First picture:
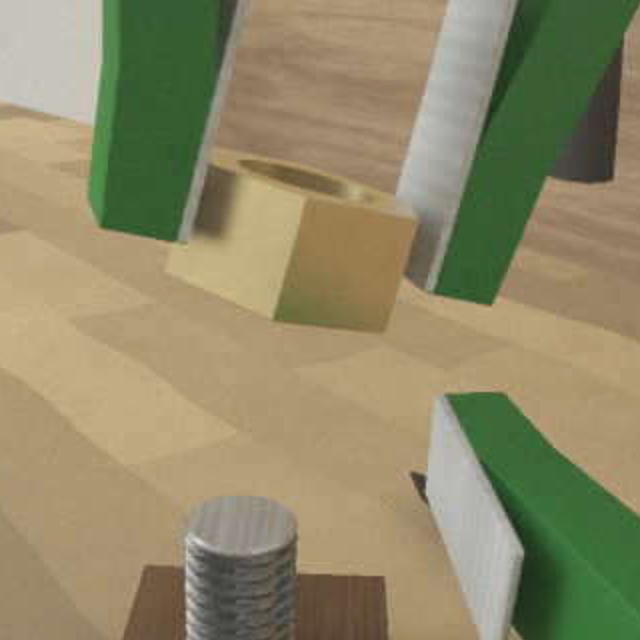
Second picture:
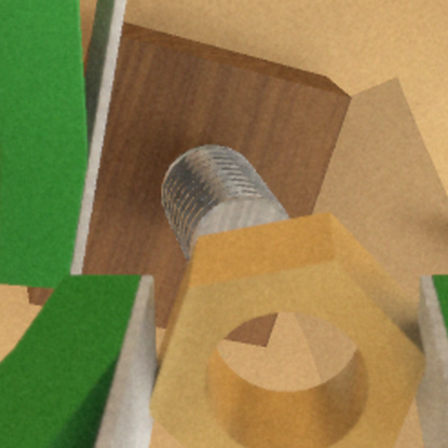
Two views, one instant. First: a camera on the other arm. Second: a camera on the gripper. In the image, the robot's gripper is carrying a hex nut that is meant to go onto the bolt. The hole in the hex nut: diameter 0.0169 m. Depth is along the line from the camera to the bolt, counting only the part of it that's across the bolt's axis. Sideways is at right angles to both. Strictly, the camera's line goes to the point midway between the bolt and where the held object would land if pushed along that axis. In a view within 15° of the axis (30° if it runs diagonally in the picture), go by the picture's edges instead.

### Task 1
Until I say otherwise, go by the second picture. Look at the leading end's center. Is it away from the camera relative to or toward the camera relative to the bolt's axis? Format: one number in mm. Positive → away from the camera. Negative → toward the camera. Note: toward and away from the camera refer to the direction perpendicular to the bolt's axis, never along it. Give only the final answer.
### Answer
-5.8
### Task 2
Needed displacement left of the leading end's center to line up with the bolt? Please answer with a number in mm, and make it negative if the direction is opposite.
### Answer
-0.4
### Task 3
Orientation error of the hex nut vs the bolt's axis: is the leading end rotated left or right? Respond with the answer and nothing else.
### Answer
right
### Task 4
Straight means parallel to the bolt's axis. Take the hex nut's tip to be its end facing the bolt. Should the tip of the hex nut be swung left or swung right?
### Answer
It should be swung left.
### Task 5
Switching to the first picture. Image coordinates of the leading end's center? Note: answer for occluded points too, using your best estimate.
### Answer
[277, 289]
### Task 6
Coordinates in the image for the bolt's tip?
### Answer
[240, 521]
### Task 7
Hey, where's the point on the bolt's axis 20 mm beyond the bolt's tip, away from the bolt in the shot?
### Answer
[241, 387]
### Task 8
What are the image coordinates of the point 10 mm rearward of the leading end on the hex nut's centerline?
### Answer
[299, 209]
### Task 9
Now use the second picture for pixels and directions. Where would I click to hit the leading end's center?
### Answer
[286, 325]
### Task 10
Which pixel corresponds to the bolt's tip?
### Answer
[244, 248]
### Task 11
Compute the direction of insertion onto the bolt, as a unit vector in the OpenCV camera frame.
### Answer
[-0.26, -0.30, 0.92]
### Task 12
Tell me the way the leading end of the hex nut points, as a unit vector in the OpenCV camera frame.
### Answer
[0.00, -0.32, 0.95]
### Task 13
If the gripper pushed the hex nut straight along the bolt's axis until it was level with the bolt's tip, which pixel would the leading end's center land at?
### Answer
[222, 217]
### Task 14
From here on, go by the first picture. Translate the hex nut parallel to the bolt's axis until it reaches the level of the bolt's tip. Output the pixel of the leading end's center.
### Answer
[272, 537]
